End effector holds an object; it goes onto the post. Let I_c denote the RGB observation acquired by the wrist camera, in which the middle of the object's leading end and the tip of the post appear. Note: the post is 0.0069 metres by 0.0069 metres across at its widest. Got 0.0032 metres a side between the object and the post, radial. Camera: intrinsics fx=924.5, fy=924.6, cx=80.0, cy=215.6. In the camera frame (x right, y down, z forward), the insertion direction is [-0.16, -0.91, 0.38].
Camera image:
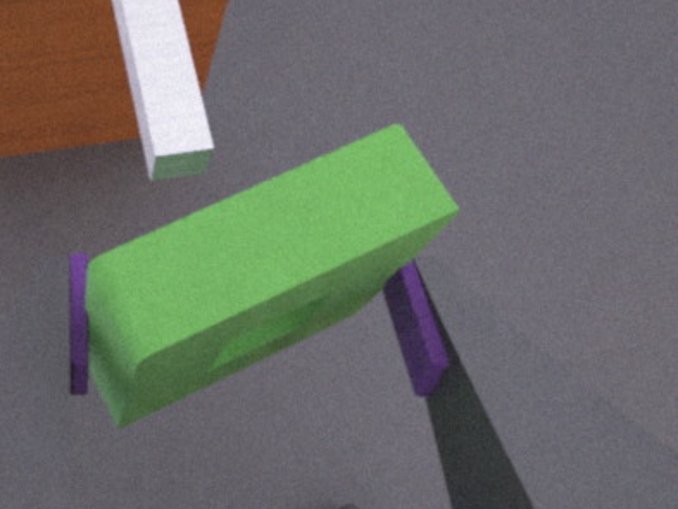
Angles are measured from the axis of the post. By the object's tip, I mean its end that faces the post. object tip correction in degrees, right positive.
16
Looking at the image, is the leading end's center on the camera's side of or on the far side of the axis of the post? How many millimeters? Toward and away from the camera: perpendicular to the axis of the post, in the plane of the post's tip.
3.1 mm to the far side
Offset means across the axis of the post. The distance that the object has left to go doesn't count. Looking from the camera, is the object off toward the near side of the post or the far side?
Far side
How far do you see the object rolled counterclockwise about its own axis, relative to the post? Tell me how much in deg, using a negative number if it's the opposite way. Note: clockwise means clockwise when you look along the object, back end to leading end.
0
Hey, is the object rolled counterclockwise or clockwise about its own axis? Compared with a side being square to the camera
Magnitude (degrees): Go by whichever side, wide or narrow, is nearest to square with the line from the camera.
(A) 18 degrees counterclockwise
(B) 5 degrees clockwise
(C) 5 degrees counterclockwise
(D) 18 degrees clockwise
D
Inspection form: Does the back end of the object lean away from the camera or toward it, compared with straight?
The back end leans 3° away from the camera.
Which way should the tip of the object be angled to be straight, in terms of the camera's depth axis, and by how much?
Away from the camera, 3°
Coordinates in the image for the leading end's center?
[222, 251]
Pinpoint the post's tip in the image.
[181, 164]
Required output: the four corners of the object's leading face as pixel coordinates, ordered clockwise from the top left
[86, 260], [404, 118], [315, 245], [80, 355]
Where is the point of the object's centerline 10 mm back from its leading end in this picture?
[264, 325]
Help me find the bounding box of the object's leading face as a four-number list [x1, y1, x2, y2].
[80, 118, 404, 355]
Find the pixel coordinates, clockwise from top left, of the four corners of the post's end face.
[155, 155], [213, 147], [204, 172], [150, 180]
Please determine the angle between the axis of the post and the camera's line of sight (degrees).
66
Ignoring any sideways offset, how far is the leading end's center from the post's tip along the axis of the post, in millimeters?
10.9 mm
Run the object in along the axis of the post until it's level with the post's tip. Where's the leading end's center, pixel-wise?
[203, 170]
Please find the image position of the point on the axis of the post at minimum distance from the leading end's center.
[200, 248]
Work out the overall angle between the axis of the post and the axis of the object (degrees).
16
